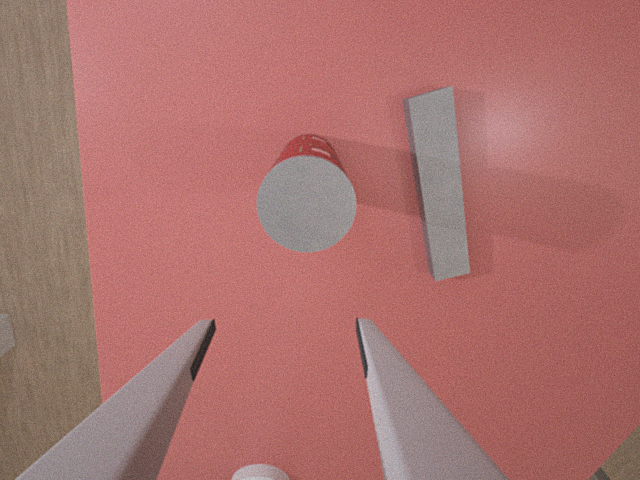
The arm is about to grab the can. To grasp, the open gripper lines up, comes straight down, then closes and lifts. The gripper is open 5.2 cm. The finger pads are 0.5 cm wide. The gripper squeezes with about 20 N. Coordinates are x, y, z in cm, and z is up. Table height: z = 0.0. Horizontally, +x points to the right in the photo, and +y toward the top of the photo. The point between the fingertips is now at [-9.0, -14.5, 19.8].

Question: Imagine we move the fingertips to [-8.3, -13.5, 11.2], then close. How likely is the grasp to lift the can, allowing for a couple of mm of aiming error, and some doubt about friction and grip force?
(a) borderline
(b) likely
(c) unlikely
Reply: a

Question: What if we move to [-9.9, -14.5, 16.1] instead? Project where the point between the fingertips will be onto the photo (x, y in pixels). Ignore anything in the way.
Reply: [272, 273]

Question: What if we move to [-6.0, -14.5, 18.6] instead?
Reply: [361, 302]

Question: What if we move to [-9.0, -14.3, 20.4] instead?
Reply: [284, 329]

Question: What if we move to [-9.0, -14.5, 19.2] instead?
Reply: [287, 313]
